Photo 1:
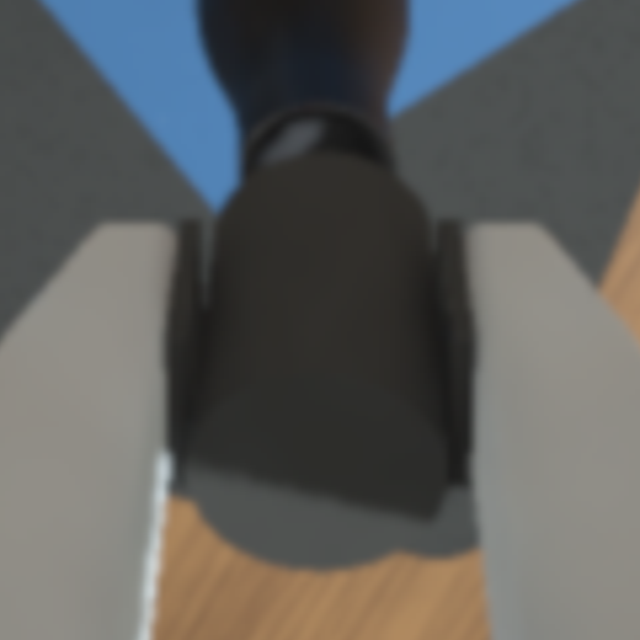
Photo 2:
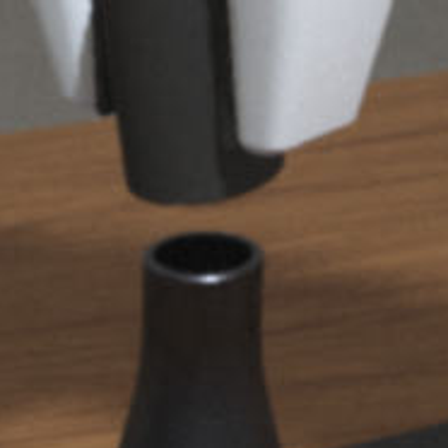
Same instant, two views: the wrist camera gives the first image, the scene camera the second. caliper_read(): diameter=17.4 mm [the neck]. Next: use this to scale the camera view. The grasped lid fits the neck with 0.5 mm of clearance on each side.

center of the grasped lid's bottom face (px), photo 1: (323, 242)
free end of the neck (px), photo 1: (317, 178)
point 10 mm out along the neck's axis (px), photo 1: (321, 228)
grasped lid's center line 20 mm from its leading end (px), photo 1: (319, 386)
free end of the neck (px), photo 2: (202, 253)
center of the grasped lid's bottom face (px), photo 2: (204, 172)
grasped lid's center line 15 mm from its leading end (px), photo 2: (192, 72)
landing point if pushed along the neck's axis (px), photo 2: (203, 253)
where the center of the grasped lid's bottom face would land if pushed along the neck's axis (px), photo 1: (318, 178)
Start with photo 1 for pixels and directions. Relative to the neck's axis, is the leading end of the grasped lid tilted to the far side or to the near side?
near side
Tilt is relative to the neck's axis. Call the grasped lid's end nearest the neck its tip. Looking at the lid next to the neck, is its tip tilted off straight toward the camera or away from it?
Its tip is tilted off toward the camera.
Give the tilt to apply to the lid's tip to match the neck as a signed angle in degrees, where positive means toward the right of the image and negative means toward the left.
-4°
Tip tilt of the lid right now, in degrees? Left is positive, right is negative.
-4°
